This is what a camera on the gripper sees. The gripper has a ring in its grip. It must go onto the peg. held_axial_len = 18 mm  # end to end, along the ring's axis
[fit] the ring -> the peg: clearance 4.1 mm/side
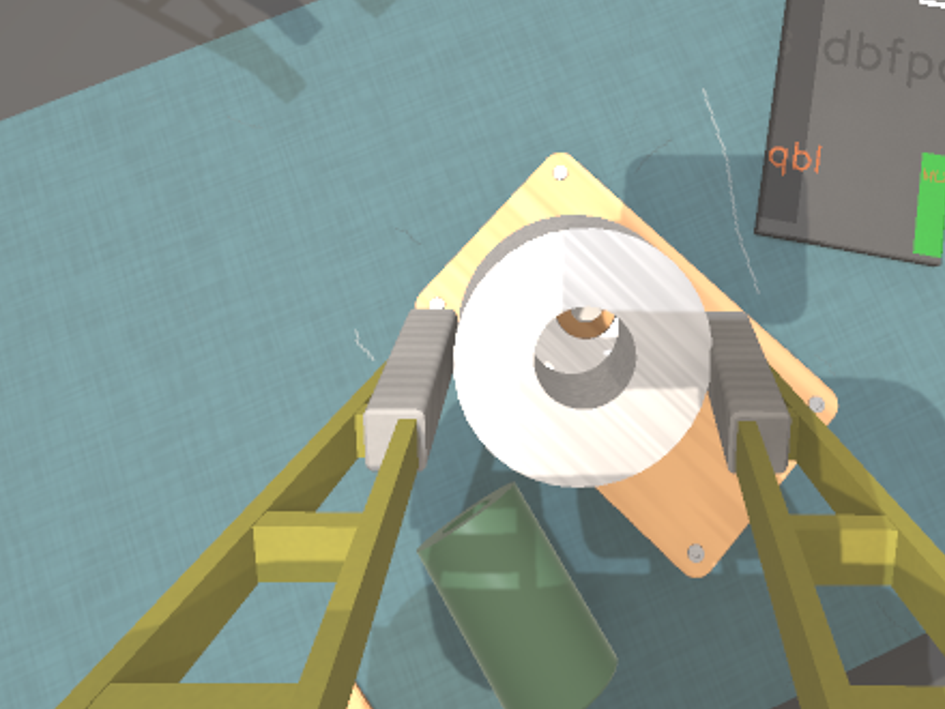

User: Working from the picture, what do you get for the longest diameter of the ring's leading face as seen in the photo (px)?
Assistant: 231 px

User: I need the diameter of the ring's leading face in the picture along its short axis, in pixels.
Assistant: 223 px

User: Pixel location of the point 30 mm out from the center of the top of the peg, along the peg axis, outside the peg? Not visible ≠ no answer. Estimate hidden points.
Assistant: (588, 296)

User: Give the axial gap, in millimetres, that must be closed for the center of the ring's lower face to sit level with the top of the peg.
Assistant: Unclear when looking along the axis: roughly 29 to 48 mm. A look from the side would help.

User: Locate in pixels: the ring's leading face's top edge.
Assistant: (576, 214)

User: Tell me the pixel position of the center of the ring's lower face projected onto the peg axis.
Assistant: (588, 295)

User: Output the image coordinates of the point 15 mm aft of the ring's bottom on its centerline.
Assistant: (582, 352)

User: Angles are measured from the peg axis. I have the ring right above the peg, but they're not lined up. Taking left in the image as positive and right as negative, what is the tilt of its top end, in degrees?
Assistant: -6.2°

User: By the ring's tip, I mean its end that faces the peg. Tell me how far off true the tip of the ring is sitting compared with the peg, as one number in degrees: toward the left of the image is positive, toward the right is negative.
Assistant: 6.2°

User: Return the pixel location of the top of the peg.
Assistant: (586, 302)

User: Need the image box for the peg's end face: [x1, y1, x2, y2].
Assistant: [569, 284, 604, 320]

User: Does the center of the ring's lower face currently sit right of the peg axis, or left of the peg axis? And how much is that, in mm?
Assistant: Left, 2.7 mm

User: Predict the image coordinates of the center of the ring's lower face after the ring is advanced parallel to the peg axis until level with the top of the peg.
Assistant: (574, 329)

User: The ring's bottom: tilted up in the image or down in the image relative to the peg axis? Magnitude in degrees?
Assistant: Up, 14.0°

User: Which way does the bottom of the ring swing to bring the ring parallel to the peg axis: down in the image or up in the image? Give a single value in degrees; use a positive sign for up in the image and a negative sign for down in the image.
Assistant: -14.0

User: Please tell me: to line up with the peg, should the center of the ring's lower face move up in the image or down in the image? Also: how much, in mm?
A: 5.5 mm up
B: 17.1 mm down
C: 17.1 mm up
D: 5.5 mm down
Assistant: A
